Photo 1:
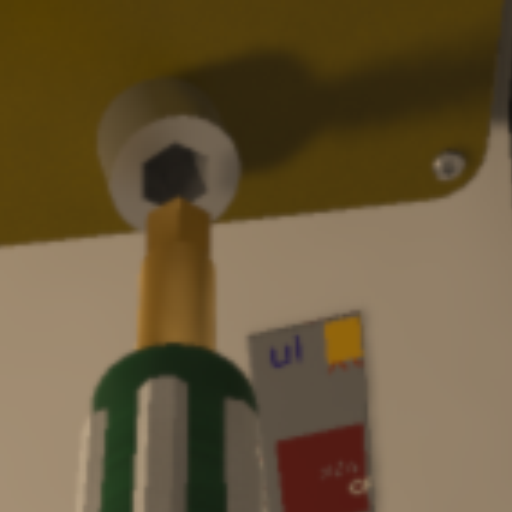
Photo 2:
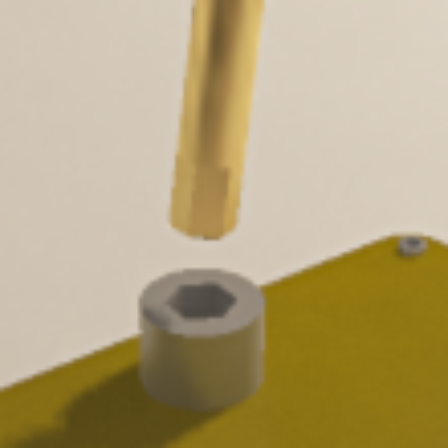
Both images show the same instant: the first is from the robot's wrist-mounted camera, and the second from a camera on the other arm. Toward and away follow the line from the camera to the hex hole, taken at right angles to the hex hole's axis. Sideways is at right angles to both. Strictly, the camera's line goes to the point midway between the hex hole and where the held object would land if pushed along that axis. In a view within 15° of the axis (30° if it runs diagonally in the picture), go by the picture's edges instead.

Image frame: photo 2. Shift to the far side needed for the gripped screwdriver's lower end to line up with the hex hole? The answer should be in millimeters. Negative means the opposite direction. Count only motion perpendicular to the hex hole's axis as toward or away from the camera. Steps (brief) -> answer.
Photo 2: tip at [202, 229], hex hole at [201, 301]
Photo 1: tip at [178, 226], hex hole at [175, 177]
Let g be the gap along the axis, d the offset away from photo 2's camera, and s the offset to the right in photo 2
s ≈ 0.2 mm
In photo 2 it looks 9.1 mm out along the axis: 0.84 g + 0.55 d = 9.1
In photo 1 it looks -1.8 mm across the axis (right is positive): -0.81 d - 0.58 s = -1.8
Solving: g = 9.5 mm, d = 2.1 mm
Answer: -2.1
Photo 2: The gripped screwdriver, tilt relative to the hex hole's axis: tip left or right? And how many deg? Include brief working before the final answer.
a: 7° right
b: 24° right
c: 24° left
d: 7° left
Tip at [202, 229]
20 mm back along its center line: [219, 80]
If it were straight, that would be at [200, 89]
The difference has a component of 19.7 px right
At about 8.15 px/mm, that's 19.7 / 8.15 = 2.4 mm
Its rear end leans asin(2.4 / 20) = 7° that way, so its tip points left
Answer: d
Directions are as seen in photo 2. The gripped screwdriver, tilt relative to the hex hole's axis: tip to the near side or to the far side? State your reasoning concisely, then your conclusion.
If it were straight, the gripped screwdriver would be seen about 59° from end-on
It's seen about 69° from end-on
Its rear end leans 69 - 59 = 10° to the far side, so its tip points to the near side
Answer: Near side
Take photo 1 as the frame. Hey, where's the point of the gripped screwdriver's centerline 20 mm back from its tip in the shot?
[176, 323]
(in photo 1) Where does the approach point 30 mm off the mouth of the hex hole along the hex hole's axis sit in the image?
[224, 298]
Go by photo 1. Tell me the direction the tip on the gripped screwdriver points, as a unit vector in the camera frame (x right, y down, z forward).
[0.07, -0.69, 0.72]
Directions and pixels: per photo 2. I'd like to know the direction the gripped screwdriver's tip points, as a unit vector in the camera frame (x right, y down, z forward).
[-0.14, 0.92, 0.36]
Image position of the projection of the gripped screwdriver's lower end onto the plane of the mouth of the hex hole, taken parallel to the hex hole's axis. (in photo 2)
[202, 292]
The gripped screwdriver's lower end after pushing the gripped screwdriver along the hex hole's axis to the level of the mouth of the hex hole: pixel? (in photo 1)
[164, 190]
